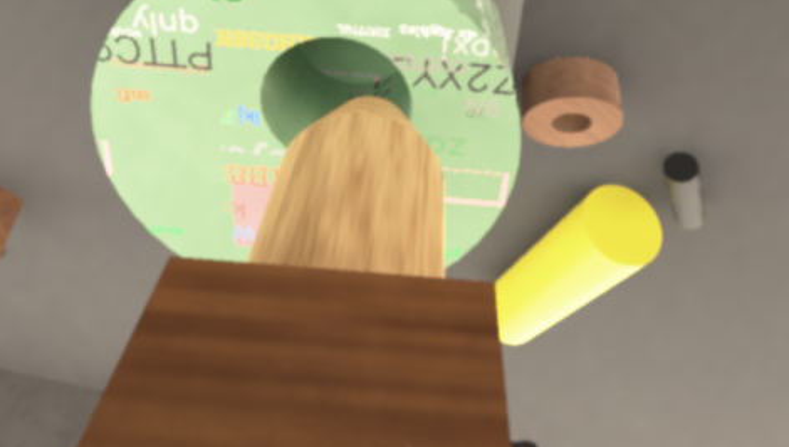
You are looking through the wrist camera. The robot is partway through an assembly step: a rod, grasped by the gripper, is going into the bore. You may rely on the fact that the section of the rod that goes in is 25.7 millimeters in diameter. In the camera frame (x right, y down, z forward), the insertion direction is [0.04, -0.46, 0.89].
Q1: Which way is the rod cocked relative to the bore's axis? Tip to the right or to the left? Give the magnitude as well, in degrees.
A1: 0 deg
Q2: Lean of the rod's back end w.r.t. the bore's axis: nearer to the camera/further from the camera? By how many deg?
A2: 0 deg
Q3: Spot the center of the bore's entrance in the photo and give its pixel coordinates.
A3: x=335, y=105
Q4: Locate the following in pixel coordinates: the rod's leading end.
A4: x=370, y=128
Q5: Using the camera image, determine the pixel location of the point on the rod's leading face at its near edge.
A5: x=377, y=97
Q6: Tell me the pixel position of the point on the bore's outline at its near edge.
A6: x=348, y=38
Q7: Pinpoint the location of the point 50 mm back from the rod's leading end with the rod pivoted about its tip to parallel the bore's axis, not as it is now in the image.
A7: x=329, y=380
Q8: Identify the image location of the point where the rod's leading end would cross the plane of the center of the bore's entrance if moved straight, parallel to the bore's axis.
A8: x=373, y=108
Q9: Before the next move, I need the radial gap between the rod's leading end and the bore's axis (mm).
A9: 7.0 mm
